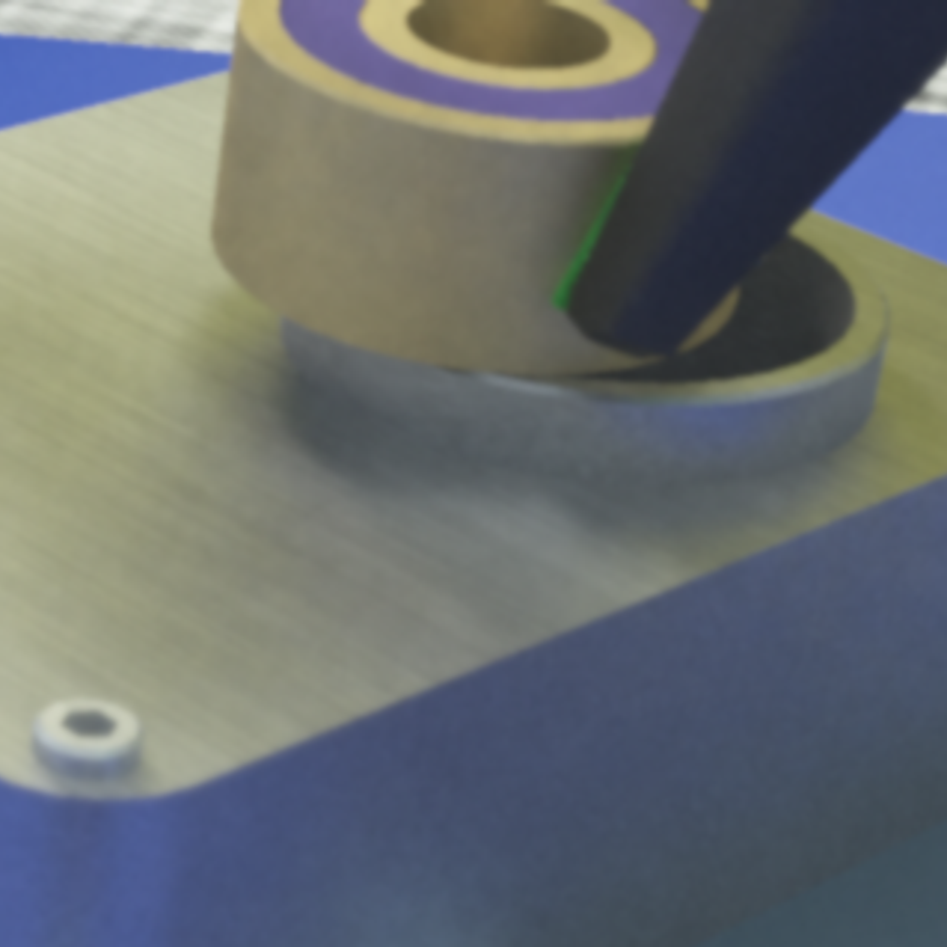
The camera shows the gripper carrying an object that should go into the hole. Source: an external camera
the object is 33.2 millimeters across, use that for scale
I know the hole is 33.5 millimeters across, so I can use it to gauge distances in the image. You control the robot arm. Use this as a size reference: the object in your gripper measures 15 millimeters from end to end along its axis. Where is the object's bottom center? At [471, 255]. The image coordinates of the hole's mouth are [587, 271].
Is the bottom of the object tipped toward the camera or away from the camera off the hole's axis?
away

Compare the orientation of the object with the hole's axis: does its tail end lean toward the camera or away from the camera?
toward

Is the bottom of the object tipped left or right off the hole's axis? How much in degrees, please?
left, 0.9°

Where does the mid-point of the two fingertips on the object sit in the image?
[483, 198]

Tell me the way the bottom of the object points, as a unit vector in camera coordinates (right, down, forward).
[-0.05, 0.85, 0.53]

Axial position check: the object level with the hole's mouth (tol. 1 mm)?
yes

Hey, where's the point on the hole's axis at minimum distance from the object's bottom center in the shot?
[589, 261]

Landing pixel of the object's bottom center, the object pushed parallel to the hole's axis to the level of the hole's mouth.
[470, 265]

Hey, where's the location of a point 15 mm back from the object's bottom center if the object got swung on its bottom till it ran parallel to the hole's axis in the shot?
[504, 29]
